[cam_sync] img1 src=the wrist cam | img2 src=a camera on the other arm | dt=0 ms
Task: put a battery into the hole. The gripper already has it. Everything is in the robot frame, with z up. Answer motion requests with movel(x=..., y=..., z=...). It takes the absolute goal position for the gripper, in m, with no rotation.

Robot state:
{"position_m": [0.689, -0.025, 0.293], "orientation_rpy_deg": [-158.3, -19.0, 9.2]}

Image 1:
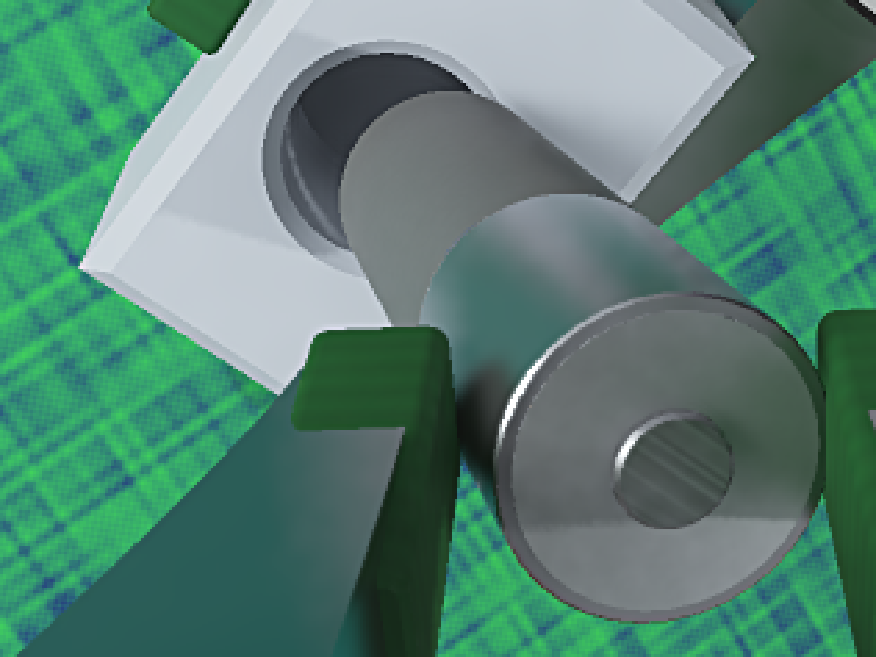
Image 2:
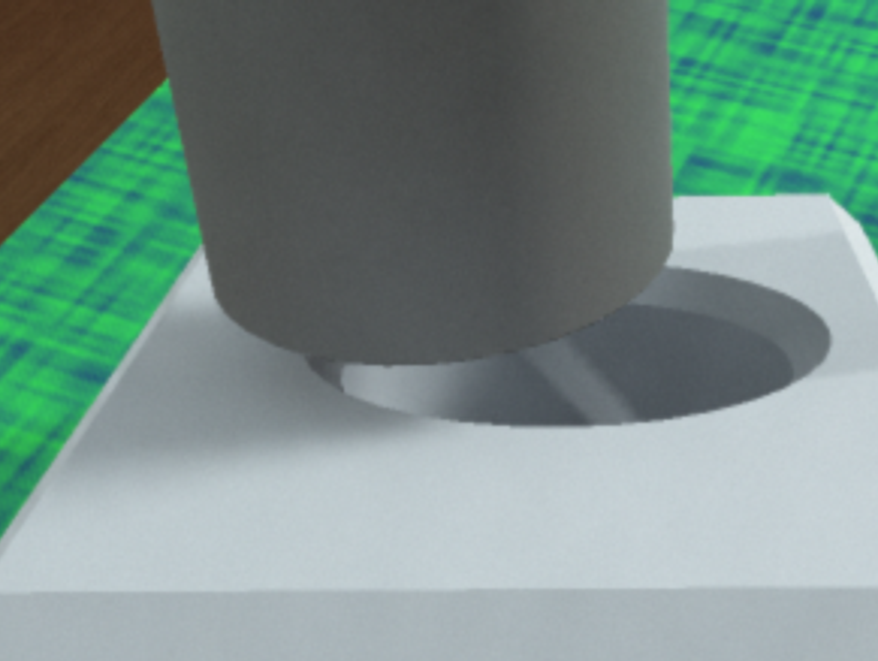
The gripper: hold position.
movel(x=0.689, y=-0.025, z=0.293)
